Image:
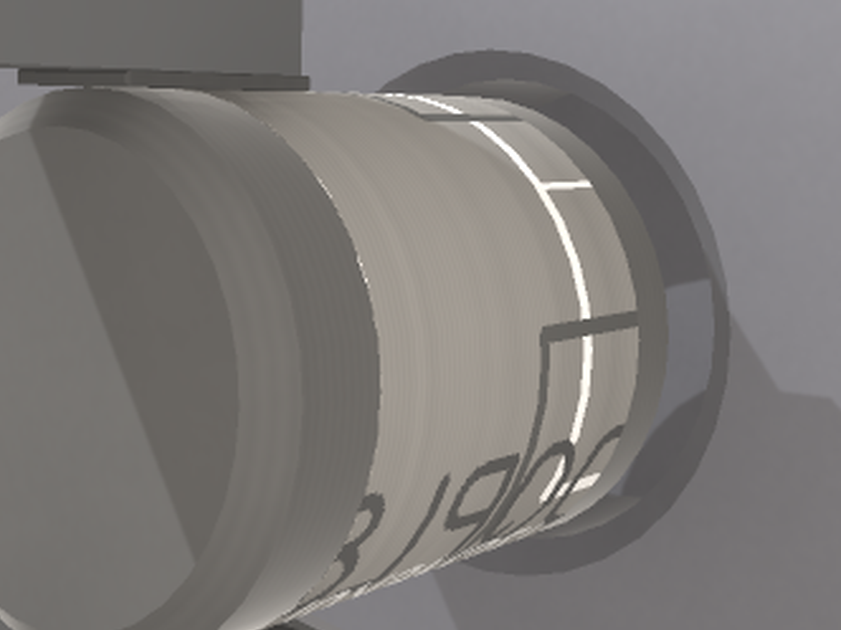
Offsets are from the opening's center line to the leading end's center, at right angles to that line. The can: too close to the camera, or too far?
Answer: Too close
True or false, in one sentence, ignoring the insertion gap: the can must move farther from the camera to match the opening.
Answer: True, it must move farther from the camera.
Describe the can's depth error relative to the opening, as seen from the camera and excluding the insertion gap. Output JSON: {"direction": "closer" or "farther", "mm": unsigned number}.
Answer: {"direction": "closer", "mm": 1.0}
